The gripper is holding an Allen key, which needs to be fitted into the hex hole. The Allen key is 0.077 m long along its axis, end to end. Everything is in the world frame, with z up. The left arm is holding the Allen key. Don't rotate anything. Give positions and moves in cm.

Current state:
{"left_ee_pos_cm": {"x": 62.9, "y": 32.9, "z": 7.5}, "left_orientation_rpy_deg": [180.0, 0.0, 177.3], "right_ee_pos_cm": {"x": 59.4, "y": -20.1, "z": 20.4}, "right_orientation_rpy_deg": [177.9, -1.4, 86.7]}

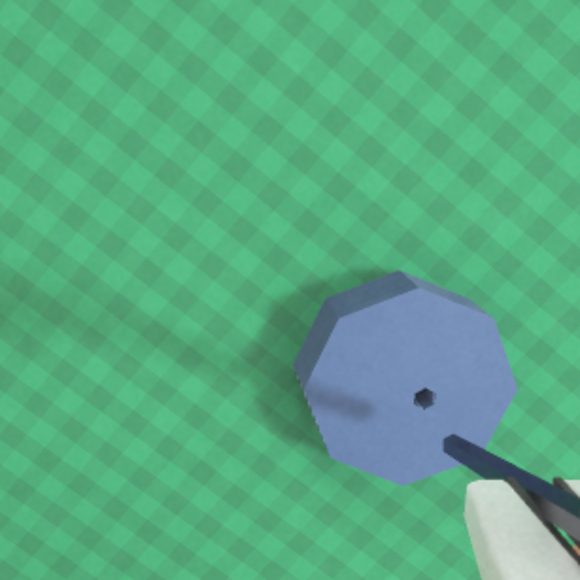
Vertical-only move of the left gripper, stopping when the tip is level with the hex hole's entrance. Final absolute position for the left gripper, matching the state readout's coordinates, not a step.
{"x": 62.9, "y": 32.9, "z": 6.0}

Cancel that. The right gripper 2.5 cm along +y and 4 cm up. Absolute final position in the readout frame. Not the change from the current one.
{"x": 59.4, "y": -17.6, "z": 24.4}

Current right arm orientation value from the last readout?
[177.9, -1.4, 86.7]
